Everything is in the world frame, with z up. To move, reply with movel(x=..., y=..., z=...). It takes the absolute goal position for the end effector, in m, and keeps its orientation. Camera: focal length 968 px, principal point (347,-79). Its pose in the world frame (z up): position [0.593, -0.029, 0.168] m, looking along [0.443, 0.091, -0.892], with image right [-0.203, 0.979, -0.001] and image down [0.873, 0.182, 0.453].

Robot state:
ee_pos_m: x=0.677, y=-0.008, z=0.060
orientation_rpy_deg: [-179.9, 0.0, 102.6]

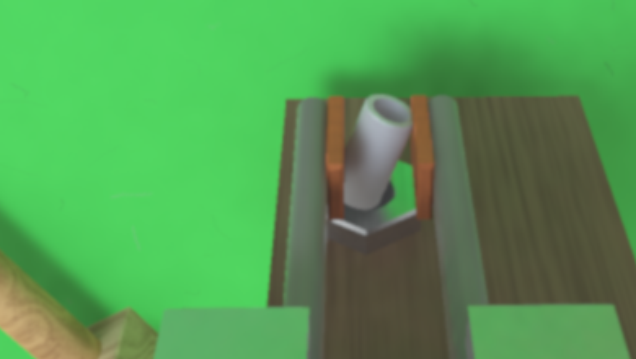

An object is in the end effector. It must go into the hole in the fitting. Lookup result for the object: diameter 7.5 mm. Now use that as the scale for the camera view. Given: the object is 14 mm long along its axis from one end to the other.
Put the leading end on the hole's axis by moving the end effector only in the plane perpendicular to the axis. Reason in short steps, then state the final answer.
Now at x=0.677, y=-0.008, z=0.060
Move by x=0.000, y=0.001, z=-0.002
x: 0.677 + 0.000 = 0.677
y: -0.008 + 0.001 = -0.007
z: 0.060 - 0.002 = 0.058
Final answer: movel(x=0.677, y=-0.007, z=0.058)

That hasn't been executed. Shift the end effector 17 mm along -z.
movel(x=0.677, y=-0.008, z=0.043)
